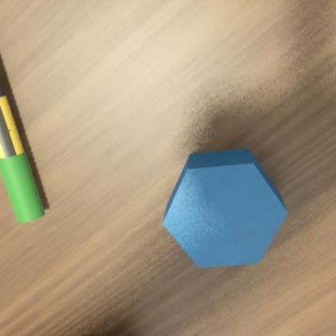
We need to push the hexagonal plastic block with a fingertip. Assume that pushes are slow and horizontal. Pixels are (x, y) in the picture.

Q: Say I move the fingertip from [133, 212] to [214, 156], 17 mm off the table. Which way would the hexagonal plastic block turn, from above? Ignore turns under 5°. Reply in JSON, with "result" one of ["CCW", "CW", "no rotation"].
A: {"result": "CW"}

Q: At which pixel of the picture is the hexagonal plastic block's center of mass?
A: [224, 207]

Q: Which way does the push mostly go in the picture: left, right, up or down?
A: right
